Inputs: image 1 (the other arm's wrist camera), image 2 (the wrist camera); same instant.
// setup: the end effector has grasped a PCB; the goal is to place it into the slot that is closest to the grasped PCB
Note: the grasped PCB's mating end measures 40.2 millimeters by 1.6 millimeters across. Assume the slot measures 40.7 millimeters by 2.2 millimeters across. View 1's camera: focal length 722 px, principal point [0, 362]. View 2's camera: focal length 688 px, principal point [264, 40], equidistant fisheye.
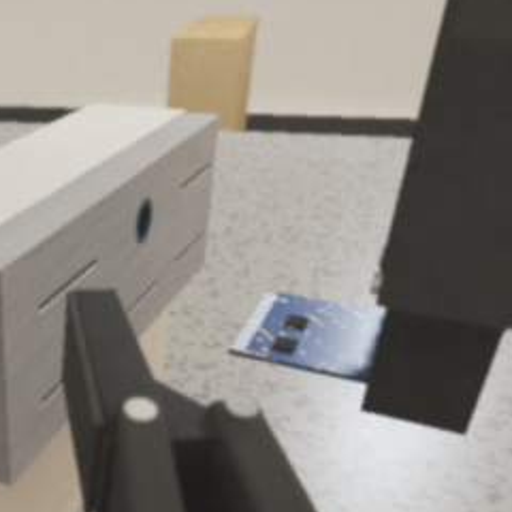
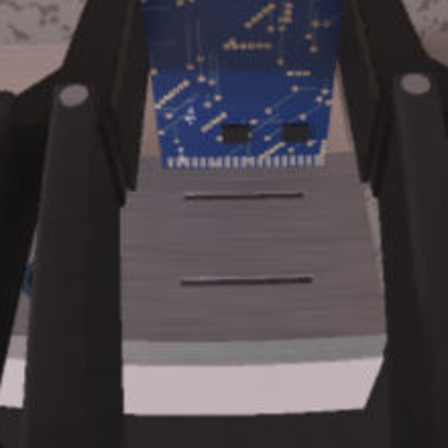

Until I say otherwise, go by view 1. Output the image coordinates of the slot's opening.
[70, 283]
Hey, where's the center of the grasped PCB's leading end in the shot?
[247, 319]
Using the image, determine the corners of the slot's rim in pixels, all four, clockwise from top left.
[40, 306], [97, 257], [97, 263], [40, 312]
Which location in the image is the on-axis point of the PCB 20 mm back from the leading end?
[322, 334]
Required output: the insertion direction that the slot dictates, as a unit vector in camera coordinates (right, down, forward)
[-0.86, -0.23, 0.46]
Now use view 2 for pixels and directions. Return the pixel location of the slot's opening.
[246, 281]
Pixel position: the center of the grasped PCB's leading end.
[243, 165]
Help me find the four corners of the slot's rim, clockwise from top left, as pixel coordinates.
[181, 278], [312, 275], [313, 281], [180, 284]
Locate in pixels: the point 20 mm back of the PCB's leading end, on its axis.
[243, 108]
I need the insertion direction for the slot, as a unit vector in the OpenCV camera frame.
[-0.02, 0.77, 0.63]
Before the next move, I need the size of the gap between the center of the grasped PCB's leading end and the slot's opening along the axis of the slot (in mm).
55.5
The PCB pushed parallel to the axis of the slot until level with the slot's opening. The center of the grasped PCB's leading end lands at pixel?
[244, 279]
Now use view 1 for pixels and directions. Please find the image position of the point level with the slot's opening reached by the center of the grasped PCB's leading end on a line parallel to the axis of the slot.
[71, 284]
